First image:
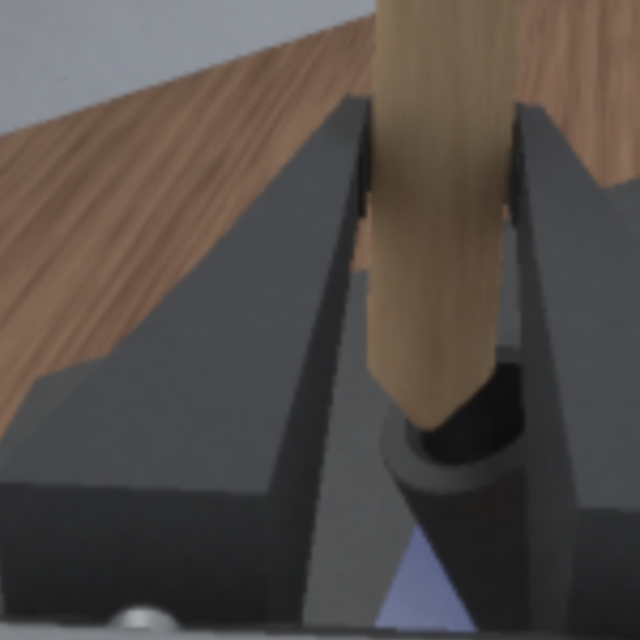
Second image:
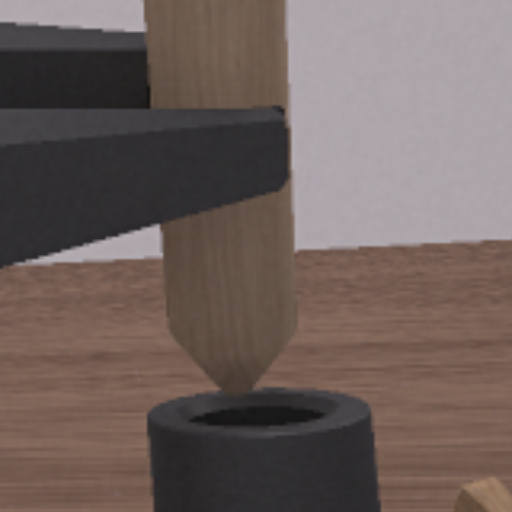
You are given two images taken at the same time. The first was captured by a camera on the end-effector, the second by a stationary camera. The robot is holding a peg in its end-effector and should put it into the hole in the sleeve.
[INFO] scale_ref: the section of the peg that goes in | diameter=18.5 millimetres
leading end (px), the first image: [427, 416]
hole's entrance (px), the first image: [476, 403]
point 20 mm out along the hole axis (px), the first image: [423, 298]
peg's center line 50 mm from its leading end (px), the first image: [443, 115]
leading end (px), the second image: [235, 385]
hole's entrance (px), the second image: [256, 408]
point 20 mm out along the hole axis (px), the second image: [244, 268]
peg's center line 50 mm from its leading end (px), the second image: [218, 77]
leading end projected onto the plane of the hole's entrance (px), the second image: [236, 400]
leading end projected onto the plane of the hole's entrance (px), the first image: [433, 427]
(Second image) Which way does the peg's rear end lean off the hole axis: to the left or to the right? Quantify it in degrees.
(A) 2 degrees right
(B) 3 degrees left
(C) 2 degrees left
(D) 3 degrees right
A
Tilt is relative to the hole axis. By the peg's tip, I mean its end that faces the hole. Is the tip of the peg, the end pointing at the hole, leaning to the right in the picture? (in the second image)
No
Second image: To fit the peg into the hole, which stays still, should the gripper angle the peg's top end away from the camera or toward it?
Angle the top end 25 degrees away from the camera.
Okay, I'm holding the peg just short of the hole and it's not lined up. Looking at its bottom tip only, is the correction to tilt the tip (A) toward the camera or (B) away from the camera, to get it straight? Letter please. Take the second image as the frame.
A
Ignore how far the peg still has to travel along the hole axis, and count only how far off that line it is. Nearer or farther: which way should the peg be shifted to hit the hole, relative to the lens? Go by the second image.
Nearer
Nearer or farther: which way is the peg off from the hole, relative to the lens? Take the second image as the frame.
Farther
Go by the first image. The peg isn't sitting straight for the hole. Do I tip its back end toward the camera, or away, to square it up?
Away
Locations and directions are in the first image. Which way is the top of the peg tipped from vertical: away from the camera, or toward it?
toward
